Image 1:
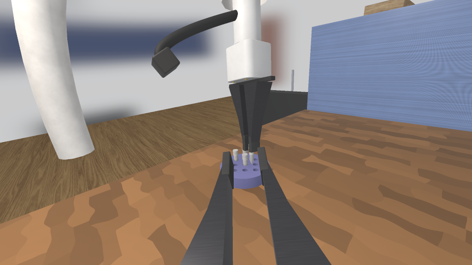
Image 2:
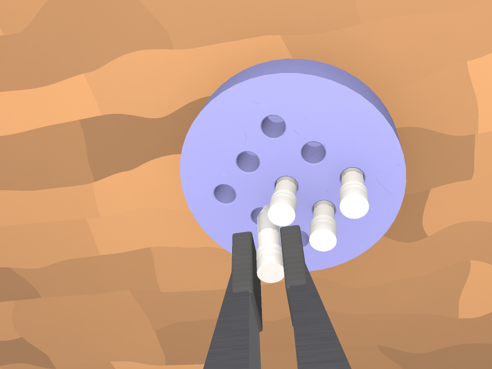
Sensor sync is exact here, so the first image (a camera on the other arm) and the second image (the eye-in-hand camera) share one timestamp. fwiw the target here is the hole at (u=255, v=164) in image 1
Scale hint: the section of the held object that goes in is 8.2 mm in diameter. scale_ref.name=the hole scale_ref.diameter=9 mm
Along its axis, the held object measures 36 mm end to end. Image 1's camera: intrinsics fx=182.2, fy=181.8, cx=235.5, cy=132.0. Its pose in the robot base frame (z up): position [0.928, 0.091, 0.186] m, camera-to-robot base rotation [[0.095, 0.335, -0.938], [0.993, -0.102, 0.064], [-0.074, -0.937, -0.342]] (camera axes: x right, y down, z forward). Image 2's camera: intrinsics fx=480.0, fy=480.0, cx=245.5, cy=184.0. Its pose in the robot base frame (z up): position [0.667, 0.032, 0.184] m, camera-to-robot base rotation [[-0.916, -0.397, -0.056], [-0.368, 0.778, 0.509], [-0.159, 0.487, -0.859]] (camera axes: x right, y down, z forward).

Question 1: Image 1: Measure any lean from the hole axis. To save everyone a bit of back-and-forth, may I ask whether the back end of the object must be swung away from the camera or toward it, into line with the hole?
Toward
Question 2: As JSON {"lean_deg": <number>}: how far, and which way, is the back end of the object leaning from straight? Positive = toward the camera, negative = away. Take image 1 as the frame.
{"lean_deg": -12}
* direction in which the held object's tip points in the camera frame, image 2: [-0.01, -0.59, 0.81]
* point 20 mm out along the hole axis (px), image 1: (255, 154)
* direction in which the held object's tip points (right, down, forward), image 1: [0.05, 0.99, 0.15]
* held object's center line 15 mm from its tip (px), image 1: (251, 155)
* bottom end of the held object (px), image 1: (251, 163)
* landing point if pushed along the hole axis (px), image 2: (267, 204)
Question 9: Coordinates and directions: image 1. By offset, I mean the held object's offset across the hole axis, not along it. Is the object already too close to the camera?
Yes
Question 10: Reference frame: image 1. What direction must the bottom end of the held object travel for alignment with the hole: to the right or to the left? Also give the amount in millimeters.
right, 6.6 mm
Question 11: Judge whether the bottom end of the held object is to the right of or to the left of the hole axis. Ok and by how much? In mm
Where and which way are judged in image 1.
left, 6.6 mm
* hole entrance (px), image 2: (261, 217)
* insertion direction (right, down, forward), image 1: [0.07, 0.94, 0.34]
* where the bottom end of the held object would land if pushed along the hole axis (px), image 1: (251, 164)
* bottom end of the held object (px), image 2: (266, 206)
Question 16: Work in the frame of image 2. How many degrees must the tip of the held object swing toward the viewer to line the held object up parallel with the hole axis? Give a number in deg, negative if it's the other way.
-5
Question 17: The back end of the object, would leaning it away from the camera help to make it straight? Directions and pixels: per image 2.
No
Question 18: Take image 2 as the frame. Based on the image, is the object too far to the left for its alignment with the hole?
No
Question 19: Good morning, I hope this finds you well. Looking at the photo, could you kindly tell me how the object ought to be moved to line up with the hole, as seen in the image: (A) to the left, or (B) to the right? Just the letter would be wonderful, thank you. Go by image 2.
A
